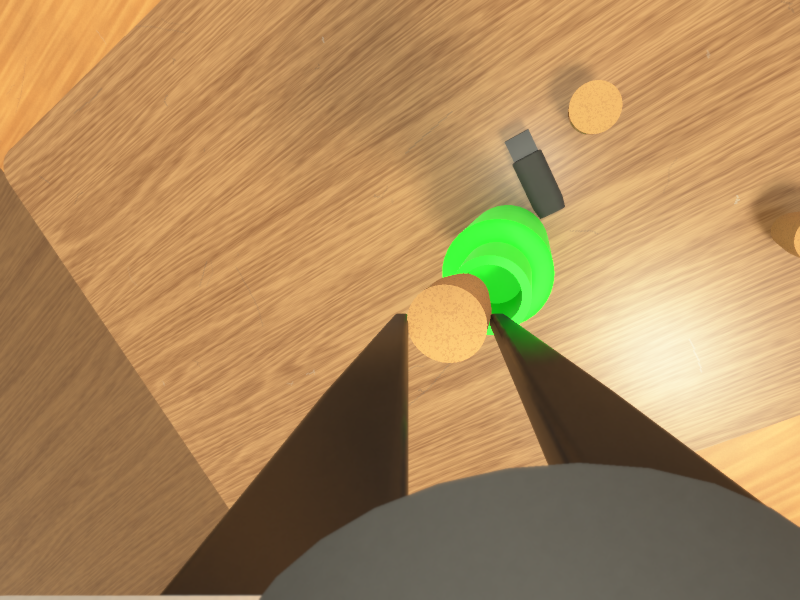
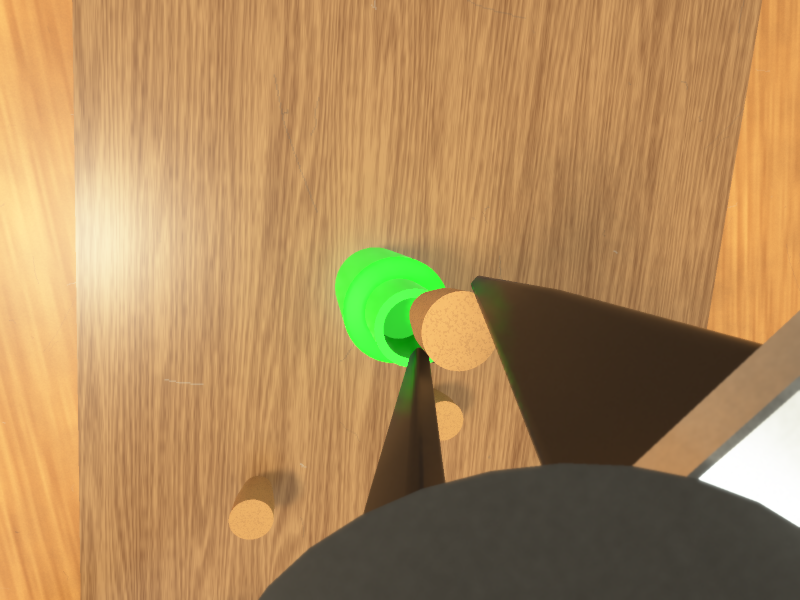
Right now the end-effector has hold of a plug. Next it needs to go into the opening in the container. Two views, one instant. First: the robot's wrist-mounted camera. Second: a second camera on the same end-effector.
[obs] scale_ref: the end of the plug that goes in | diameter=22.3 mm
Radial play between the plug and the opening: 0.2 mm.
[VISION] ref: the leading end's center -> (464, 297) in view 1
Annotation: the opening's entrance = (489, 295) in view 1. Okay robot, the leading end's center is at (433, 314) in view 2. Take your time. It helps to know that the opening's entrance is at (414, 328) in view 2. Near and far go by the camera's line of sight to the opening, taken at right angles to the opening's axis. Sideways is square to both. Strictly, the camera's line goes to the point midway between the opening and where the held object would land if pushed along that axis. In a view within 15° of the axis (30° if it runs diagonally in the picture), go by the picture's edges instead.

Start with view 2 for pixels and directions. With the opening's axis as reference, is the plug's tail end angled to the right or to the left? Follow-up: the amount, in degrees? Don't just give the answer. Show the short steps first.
Leading end at (433, 314)
30 mm back along its center line: (458, 330)
If it were straight, that would be at (456, 333)
The difference has a component of 2.0 px to the right
At about 3.28 px/mm, that's 2.0 / 3.28 = 0.6 mm
Its tail end leans asin(0.6 / 30) = 1° that way, so its leading end points to the left
So: 1° right
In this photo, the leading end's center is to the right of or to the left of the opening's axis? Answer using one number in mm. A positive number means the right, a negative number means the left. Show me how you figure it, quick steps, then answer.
Leading end at (433, 314), opening at (414, 328)
Gap along the axis ≈ 6.7 mm
Pushed straight in, it lands at (428, 311)
Its miss has a component of 14.5 px to the right
Scale that way ≈ 2.68 px/mm
Offset = 14.5 / 2.68 = 5.4 mm
So: +5.4
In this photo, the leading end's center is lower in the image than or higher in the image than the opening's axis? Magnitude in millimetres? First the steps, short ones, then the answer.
Leading end at (433, 314), opening at (414, 328)
Gap along the axis ≈ 6.7 mm
Pushed straight in, it lands at (428, 311)
Its miss has a component of 16.5 px toward the top of the picture
Scale that way ≈ 2.68 px/mm
Offset = 16.5 / 2.68 = 6.2 mm
So: 6.2 mm higher
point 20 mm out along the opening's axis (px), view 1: (484, 311)
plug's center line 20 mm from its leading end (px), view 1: (454, 312)
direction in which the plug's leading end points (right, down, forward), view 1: [0.27, -0.25, 0.93]
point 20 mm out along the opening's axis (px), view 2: (426, 341)
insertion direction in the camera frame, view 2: [-0.18, -0.15, 0.97]
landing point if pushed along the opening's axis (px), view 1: (466, 292)
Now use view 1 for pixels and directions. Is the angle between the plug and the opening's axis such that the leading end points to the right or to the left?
right
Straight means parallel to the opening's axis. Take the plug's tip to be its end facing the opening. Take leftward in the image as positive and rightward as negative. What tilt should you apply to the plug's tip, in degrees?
2°
